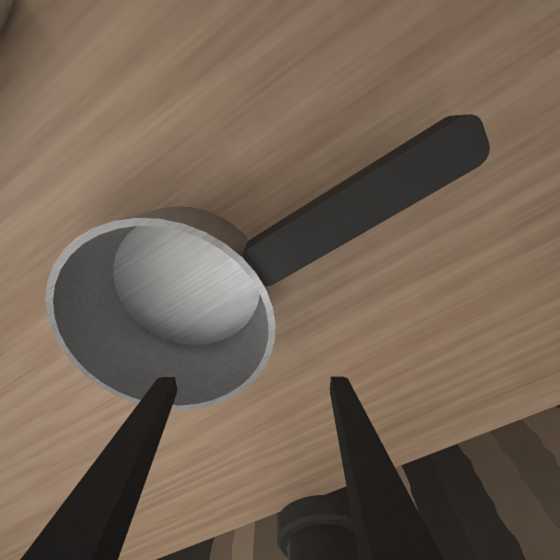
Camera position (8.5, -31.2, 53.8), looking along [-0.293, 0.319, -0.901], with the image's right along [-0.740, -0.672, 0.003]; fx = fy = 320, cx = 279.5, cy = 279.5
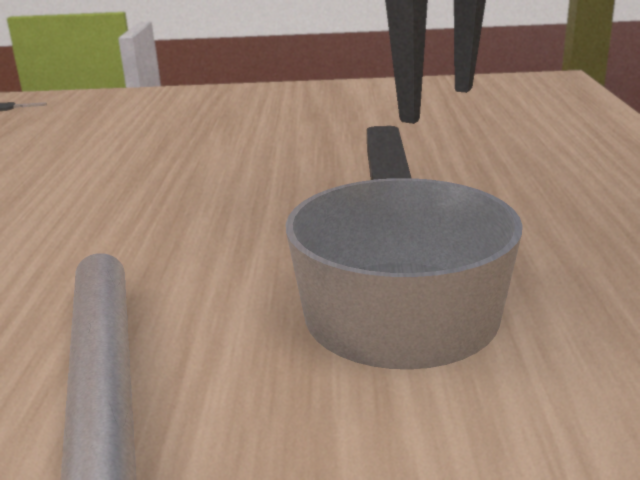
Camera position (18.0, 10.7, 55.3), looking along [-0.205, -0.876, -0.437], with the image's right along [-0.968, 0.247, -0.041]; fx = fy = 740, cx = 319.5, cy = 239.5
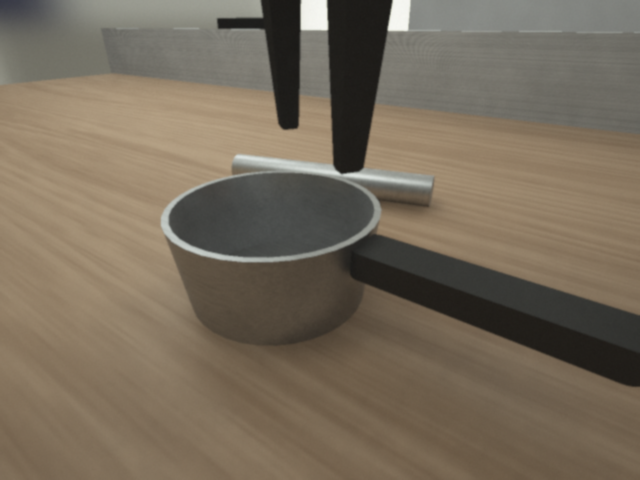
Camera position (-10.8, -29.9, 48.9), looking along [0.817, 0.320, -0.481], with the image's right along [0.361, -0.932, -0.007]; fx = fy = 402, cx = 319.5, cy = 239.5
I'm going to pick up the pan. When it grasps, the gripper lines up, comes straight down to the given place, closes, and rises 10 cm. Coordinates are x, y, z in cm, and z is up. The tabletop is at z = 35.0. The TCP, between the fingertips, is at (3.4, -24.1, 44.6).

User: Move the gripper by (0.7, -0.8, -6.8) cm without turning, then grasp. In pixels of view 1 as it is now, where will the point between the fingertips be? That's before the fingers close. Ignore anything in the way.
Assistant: (262, 280)

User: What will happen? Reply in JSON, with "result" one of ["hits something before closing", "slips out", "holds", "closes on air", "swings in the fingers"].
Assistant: {"result": "swings in the fingers"}

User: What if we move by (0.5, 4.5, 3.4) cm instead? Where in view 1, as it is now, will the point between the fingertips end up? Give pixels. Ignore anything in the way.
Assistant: (143, 528)

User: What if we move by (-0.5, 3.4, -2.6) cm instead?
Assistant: (220, 389)
